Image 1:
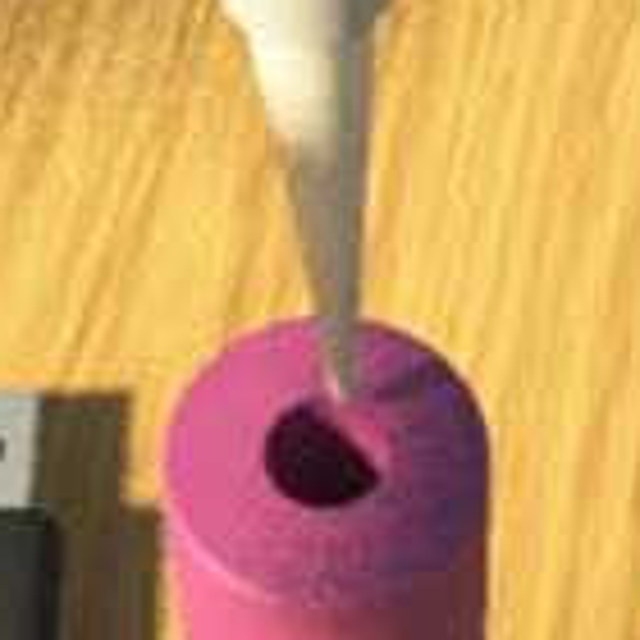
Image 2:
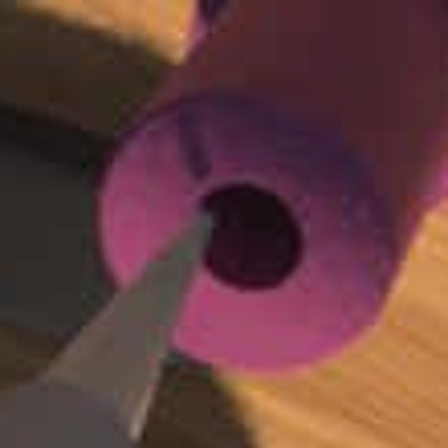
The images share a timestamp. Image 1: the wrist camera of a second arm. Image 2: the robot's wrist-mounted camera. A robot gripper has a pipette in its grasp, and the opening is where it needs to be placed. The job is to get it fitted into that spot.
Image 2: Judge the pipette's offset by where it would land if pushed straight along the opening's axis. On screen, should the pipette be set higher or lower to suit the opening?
lower

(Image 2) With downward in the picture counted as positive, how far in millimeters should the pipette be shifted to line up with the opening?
+2 mm

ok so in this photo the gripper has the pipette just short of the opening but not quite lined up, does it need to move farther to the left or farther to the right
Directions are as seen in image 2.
farther to the right

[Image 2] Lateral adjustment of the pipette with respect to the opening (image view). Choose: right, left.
Right
